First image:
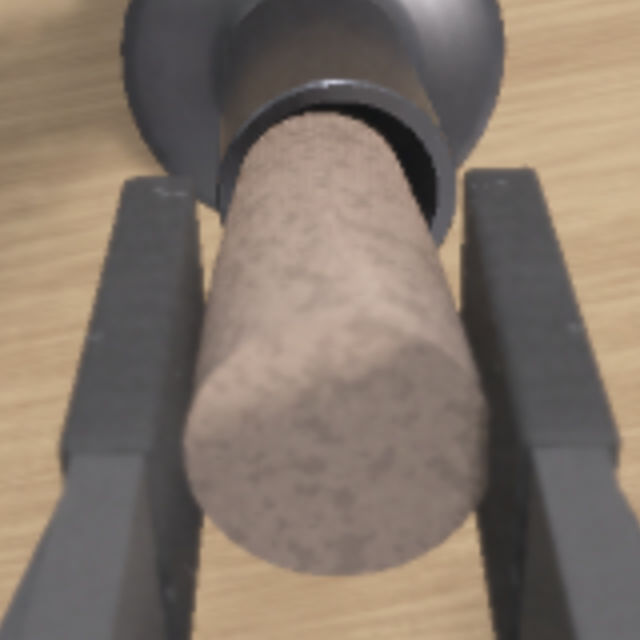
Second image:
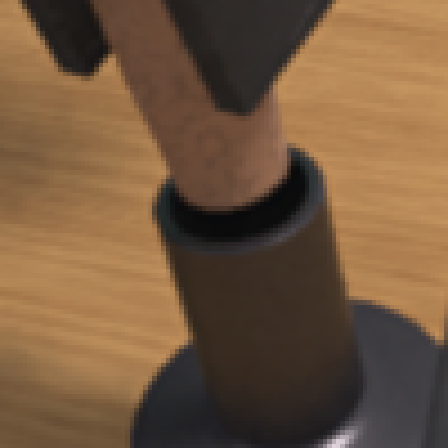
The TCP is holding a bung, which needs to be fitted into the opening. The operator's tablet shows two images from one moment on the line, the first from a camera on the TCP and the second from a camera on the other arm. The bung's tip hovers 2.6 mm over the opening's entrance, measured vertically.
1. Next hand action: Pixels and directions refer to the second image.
Swing the bung's rear end 3 degrees to the right, pivoting on its tip. Shift the bung 3 mm toward the viewer. Then slide it straight in.
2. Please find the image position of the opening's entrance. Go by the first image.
(337,196)
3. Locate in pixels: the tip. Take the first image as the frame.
(320,189)
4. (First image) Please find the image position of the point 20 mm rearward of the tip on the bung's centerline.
(327,288)
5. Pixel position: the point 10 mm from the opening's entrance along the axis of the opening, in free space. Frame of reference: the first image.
(345,236)
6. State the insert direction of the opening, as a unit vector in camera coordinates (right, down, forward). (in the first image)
[-0.02, -0.30, 0.95]
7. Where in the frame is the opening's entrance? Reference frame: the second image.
(238,193)
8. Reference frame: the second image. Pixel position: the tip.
(232,168)
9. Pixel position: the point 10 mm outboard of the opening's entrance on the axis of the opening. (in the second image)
(225,142)
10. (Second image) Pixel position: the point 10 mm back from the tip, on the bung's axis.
(215,118)
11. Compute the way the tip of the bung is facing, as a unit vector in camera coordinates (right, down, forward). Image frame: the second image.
[0.10, 0.74, 0.66]
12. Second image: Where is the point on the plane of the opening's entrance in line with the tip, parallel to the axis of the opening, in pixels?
(235,181)
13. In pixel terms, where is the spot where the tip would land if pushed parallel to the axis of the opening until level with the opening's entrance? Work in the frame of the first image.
(318,179)
